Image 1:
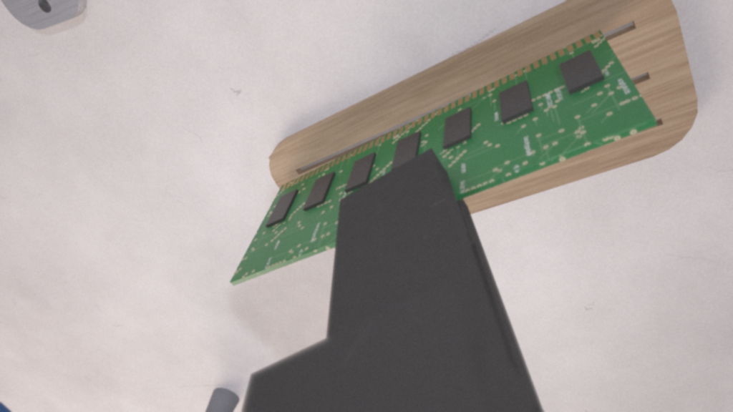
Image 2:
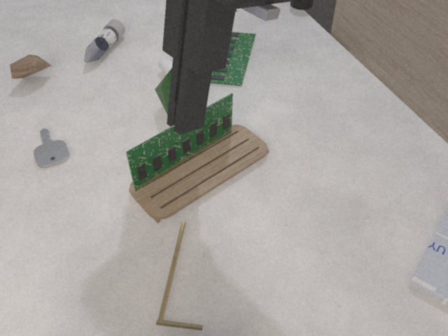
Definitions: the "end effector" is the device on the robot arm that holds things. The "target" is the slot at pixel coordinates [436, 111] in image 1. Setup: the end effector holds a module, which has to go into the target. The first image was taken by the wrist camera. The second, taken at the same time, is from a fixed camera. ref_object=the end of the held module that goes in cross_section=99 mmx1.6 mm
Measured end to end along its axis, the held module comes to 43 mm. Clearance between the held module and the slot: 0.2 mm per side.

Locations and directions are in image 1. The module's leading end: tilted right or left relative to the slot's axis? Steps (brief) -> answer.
Leading end at (414, 123)
10 mm back along its center line: (410, 141)
If it were straight, that would be at (409, 140)
The difference has a component of 1.3 px right
At about 3.82 px/mm, that's 1.3 / 3.82 = 0.3 mm
Its tail end leans asin(0.3 / 10) = 2° that way, so its leading end points left
So: left

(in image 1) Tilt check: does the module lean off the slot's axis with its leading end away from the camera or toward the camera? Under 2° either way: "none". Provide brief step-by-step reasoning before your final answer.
If it were straight, the module would be seen about 28° from end-on
It's seen about 29° from end-on
Its tail end leans 29 - 28 = 1° away from the camera, so its leading end points toward the camera
So: none

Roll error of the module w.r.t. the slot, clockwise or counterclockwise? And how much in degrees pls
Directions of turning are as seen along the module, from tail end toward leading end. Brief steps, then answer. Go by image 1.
Across its leading end, its midline runs from (289, 184) to (589, 38)
Matched to the slot, that would run from (285, 180) to (591, 45)
So it's rolled about 2° counterclockwise
So: counterclockwise, 2°

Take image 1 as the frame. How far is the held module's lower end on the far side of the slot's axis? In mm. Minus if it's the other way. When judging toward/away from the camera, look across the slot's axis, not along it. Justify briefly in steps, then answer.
Image 1: leading end at (414, 123), slot at (436, 111)
Image 2: leading end at (186, 160), slot at (192, 157)
Let g be the gap along the axis, d the offset away from image 1's camera, and s the offset to the right in image 1
s ≈ -5.1 mm
In image 1 it looks 4.3 mm out along the axis: 0.43 g + 0.9 d + 0.04 s = 4.3
In image 2 it looks -1.4 mm out along the axis: 0.7 g - 0.7 d - 0.08 s = -1.4
Solving: g = 1.6 mm, d = 4.2 mm
So: 4.2
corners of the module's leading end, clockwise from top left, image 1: (287, 182), (588, 35), (590, 41), (290, 186)
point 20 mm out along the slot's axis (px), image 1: (428, 147)
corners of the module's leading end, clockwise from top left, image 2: (137, 188), (228, 133), (229, 134), (138, 190)
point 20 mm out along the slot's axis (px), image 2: (190, 139)
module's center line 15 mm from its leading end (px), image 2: (185, 147)
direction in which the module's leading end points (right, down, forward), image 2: [-0.01, 0.66, 0.75]
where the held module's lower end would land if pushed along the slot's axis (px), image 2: (186, 161)
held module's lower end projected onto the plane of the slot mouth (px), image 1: (414, 120)

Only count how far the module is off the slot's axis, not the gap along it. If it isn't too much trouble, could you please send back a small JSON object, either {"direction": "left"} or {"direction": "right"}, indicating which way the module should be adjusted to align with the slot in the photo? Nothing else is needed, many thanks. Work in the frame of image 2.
{"direction": "right"}

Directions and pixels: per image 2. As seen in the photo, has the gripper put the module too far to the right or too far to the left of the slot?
It has put it too far to the left.
